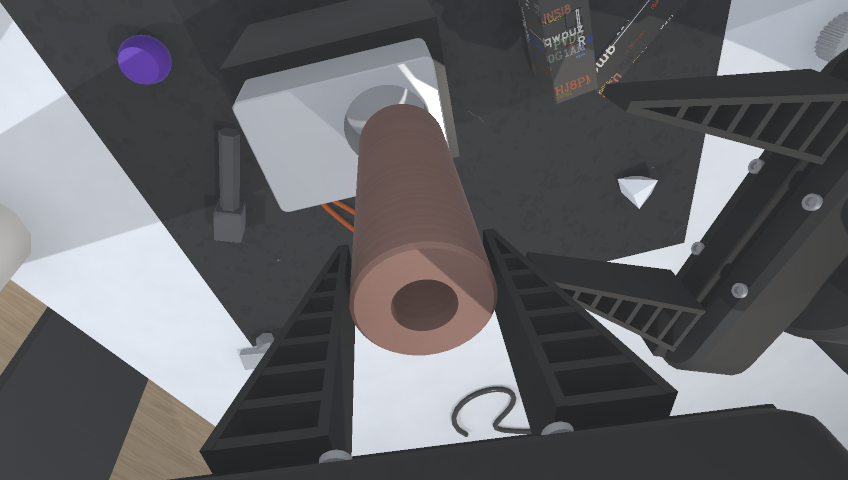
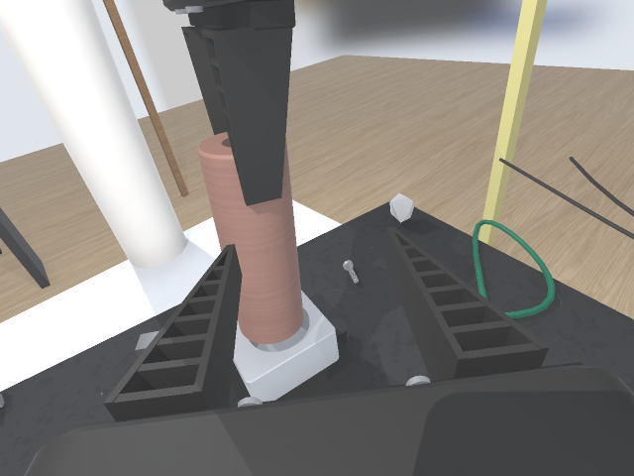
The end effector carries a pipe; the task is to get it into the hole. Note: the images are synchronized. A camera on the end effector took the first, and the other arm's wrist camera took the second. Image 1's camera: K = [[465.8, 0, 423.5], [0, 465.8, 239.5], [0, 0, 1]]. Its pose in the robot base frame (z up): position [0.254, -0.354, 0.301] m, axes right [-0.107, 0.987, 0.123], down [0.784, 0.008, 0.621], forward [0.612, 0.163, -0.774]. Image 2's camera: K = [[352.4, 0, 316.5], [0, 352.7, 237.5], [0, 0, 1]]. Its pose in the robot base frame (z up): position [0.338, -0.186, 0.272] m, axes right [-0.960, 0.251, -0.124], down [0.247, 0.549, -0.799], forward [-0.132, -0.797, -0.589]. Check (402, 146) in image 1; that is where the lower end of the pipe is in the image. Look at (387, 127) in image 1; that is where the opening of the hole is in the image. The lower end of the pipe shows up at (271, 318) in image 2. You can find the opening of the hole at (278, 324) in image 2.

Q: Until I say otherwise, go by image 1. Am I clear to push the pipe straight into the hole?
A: Not yet. Tilt the pipe's tail end 5.4 degrees further from the camera, pivoting on its tip. Move the pipe 5.0 mm to the left and 3.6 mm nearer to the camera. Then push it straight in.
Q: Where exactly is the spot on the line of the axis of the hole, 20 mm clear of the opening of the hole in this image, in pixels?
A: (390, 148)
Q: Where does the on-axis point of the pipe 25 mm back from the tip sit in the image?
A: (405, 170)
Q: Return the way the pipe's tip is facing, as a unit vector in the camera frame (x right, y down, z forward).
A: [-0.09, -0.55, 0.83]
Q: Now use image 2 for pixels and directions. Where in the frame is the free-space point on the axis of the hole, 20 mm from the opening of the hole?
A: (271, 302)
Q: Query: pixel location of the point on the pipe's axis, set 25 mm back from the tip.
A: (266, 285)
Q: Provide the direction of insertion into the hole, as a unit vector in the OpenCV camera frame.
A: [0.12, 0.80, 0.59]
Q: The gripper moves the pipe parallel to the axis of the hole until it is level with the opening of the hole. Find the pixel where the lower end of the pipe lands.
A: (275, 332)
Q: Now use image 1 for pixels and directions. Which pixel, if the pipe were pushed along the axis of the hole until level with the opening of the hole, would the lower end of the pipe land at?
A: (399, 133)
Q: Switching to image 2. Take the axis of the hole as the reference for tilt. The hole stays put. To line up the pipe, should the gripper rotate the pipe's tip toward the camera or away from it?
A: Rotate the tip 2.0° away from the camera.
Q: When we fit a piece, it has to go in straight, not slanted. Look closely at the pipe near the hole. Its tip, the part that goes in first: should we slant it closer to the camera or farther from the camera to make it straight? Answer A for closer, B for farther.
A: B
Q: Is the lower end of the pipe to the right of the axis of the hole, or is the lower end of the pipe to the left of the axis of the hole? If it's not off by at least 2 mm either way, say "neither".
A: Left
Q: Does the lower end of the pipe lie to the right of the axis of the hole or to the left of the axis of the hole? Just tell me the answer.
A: Left
